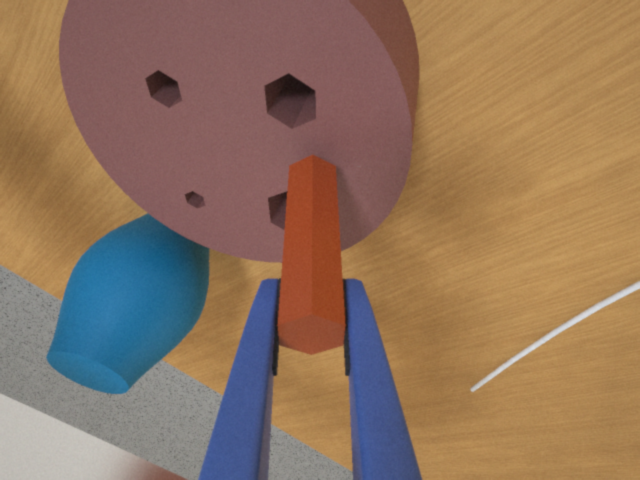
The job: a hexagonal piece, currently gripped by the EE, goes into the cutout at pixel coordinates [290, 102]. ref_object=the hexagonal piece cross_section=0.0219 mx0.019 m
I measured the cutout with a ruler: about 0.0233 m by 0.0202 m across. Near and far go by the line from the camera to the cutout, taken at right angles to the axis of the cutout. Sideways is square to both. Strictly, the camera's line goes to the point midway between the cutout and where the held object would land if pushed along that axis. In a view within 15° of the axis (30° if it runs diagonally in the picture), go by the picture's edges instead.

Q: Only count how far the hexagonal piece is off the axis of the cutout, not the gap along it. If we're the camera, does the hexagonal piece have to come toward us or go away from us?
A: toward us

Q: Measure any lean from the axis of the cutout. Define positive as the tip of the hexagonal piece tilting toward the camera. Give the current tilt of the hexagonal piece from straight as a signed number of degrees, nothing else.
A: -4.9

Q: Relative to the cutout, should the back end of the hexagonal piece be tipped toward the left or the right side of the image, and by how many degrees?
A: Toward the left side, 11.6 degrees

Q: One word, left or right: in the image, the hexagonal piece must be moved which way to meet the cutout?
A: left

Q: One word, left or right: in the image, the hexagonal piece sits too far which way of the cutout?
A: right
